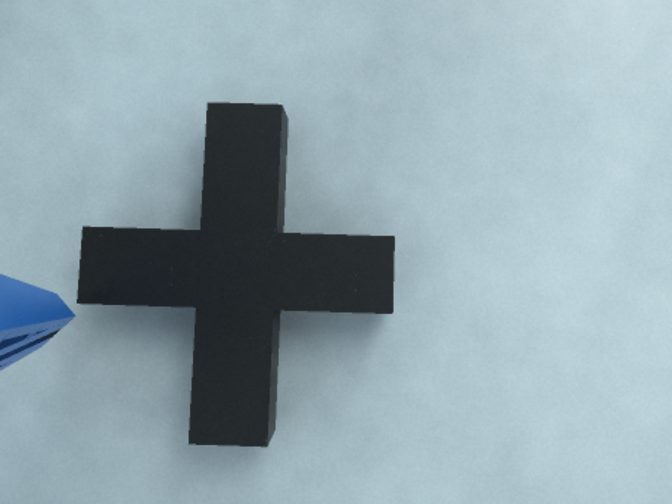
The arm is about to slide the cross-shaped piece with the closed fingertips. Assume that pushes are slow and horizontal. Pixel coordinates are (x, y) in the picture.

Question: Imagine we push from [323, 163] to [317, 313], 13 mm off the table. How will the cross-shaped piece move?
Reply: It slides, and turns clockwise by about 35° (seen from above).
